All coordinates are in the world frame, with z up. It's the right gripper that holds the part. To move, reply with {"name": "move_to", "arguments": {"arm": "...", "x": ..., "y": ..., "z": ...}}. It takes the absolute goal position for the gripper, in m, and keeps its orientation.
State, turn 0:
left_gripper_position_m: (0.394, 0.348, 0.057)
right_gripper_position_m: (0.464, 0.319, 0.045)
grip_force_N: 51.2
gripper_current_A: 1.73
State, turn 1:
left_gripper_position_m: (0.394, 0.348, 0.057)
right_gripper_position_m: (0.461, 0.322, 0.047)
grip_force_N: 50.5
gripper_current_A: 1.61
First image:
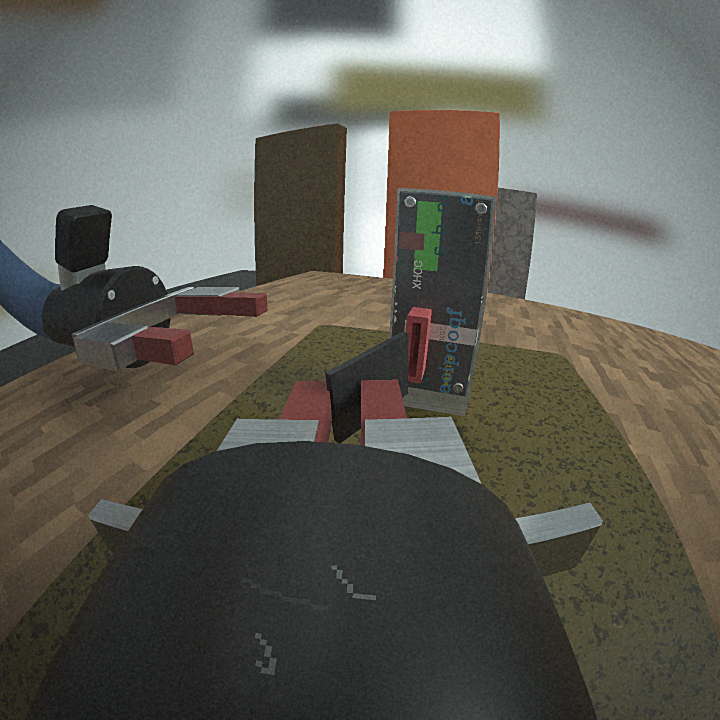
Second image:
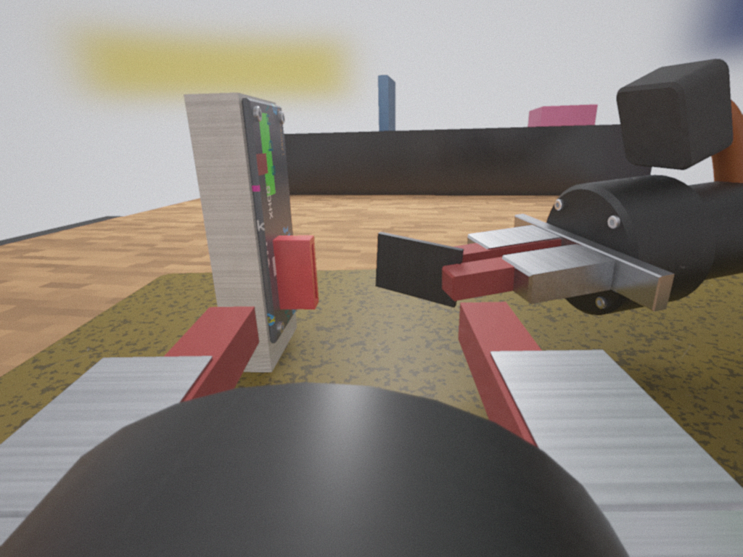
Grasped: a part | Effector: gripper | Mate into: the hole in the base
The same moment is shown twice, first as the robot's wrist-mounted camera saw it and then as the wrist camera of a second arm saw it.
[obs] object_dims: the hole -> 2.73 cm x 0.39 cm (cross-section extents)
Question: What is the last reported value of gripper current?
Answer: 1.61 A
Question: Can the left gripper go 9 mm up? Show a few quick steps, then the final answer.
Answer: Now at (0.394, 0.348, 0.057)
Move by (0.000, 0.000, 0.009)
x: 0.394 + 0.000 = 0.394
y: 0.348 + 0.000 = 0.348
z: 0.057 + 0.009 = 0.066
Answer: {"name": "move_to", "arguments": {"arm": "left", "x": 0.394, "y": 0.348, "z": 0.066}}
